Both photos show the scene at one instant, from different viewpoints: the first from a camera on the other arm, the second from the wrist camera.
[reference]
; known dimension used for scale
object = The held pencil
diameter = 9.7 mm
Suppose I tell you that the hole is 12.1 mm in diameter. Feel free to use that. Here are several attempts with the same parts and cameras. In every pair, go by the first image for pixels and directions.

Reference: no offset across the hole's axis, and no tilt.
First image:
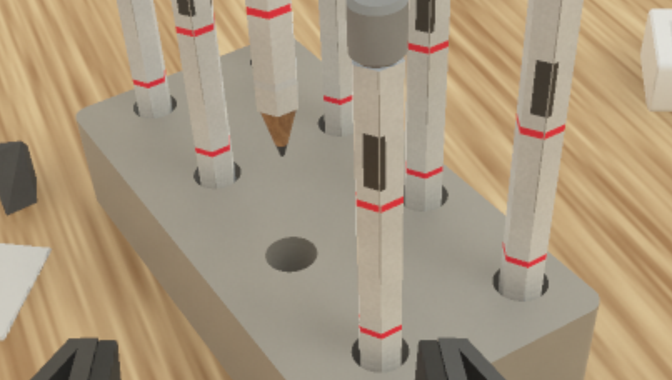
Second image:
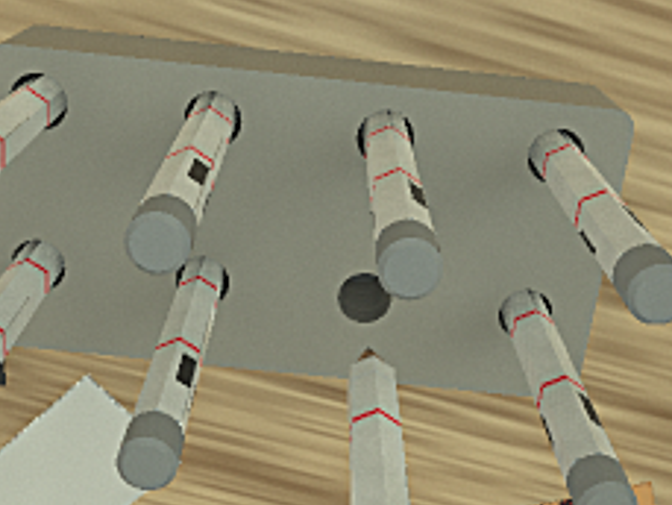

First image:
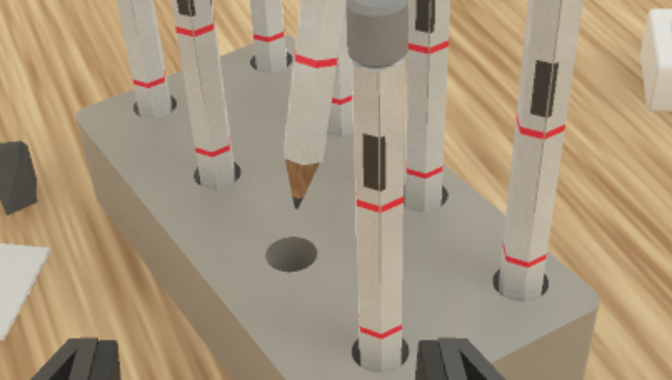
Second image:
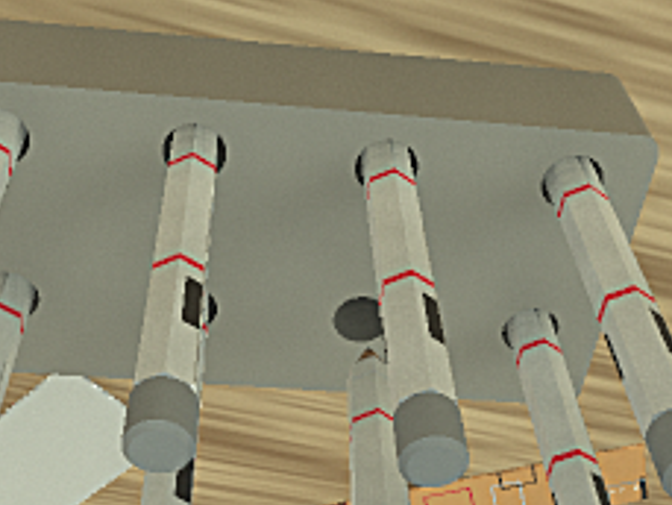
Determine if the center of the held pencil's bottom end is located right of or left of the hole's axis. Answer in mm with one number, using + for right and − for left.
2.1
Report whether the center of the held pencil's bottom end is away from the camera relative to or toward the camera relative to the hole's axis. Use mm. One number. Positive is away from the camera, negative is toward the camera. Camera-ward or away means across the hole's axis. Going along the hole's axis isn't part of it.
0.7
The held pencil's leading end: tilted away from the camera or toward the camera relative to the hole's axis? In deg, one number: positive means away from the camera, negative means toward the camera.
-10

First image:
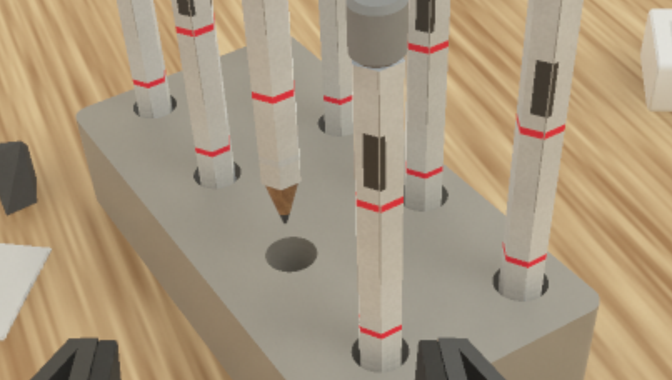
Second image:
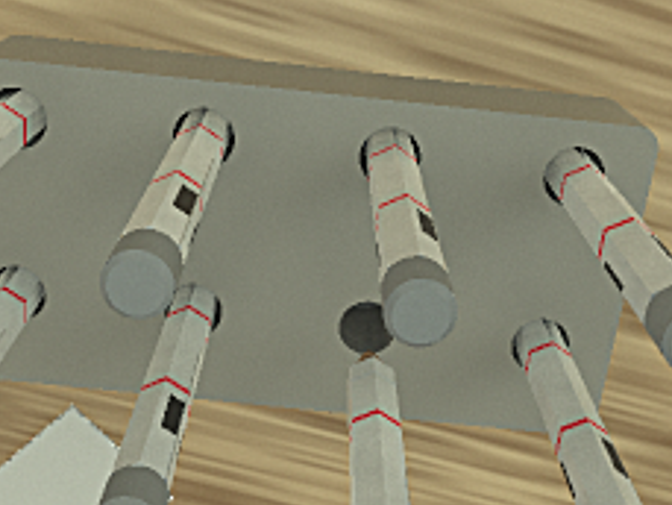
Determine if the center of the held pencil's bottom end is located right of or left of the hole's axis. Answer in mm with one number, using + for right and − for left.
-0.7
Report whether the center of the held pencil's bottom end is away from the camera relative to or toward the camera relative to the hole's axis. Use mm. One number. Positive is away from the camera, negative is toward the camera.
-0.3
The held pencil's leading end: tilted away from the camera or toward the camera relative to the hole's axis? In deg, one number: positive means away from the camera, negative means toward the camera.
0

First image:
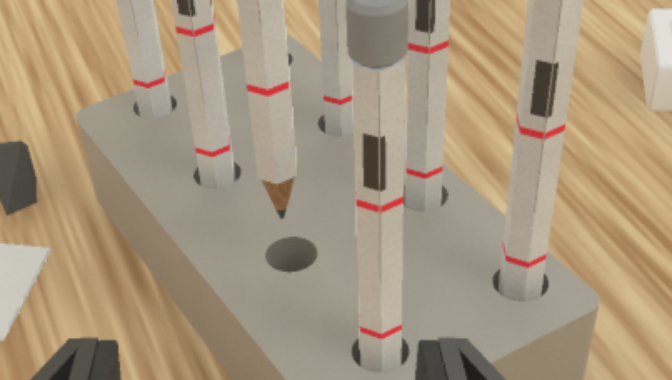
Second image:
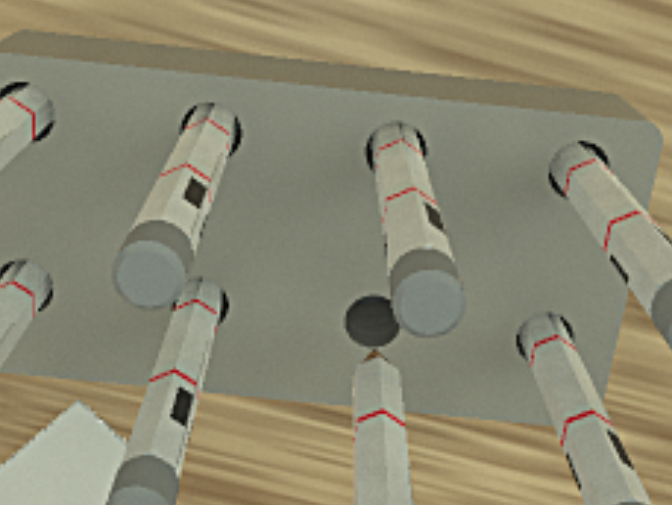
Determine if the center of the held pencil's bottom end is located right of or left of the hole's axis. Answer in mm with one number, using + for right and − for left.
-1.3
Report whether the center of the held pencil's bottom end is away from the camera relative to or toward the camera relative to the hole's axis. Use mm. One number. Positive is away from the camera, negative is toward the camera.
-0.7
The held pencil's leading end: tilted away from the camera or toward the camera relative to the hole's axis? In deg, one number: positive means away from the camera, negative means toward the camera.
-1
